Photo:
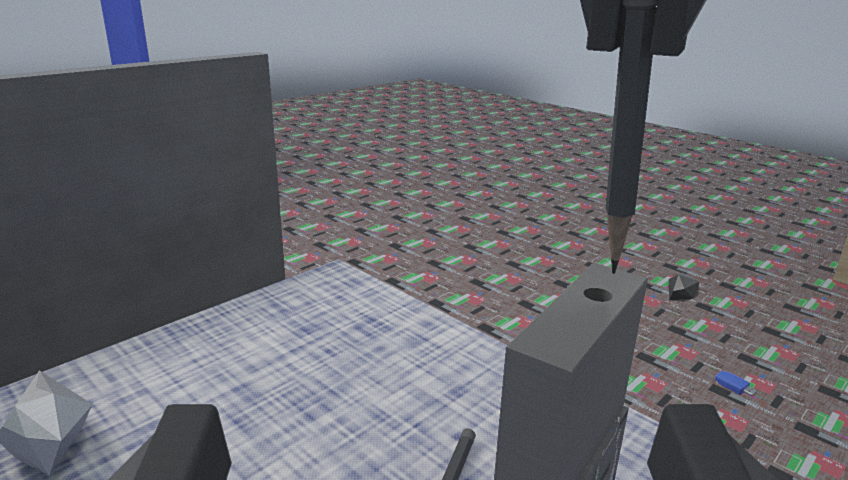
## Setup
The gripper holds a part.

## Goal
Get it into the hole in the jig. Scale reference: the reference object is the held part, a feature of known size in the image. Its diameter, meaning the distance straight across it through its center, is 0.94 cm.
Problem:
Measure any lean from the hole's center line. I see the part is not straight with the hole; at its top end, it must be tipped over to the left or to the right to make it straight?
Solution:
It must be tipped to the right.

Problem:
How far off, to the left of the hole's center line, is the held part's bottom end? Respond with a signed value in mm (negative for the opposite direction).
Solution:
-3.9

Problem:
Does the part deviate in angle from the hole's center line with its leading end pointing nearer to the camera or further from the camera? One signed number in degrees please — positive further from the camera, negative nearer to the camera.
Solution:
+5

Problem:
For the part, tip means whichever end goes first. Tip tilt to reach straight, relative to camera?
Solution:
5° toward the camera.

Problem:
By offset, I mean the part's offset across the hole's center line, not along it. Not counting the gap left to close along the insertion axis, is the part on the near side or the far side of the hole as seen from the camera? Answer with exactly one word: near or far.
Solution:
near

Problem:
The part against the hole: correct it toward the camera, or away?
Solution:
away
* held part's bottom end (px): (613, 273)
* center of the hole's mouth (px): (597, 294)
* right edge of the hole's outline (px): (612, 297)
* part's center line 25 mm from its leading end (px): (620, 204)
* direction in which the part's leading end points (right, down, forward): [0.06, 0.88, 0.47]
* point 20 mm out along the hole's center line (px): (606, 241)
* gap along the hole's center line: 10.7 mm
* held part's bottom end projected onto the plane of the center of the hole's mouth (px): (609, 301)
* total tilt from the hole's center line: 6°
